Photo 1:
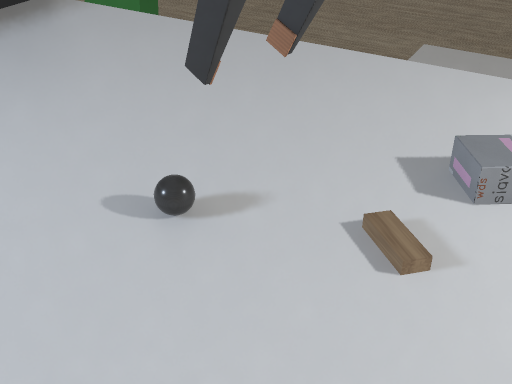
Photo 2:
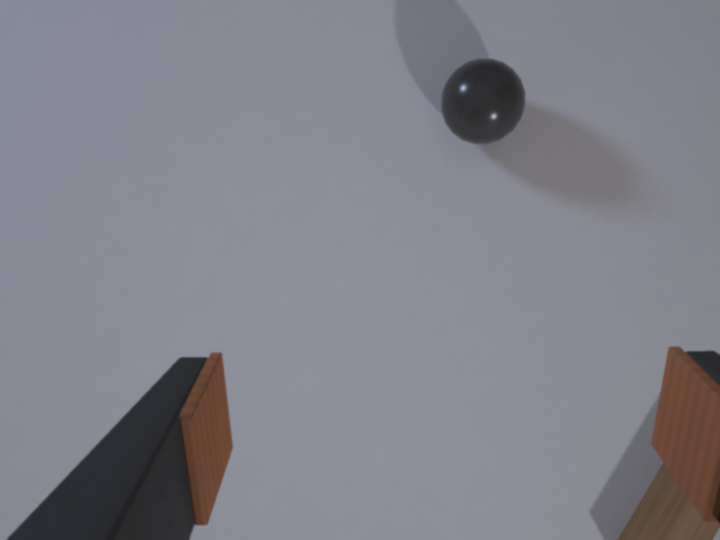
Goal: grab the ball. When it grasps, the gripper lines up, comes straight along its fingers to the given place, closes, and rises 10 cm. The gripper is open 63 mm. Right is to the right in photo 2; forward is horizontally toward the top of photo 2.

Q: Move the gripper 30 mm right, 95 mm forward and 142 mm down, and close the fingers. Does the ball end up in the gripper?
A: Yes.

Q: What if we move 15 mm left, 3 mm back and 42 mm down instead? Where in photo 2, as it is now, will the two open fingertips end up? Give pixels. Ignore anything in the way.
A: (205, 387) and (497, 384)

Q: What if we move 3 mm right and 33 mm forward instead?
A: (252, 177) and (671, 169)
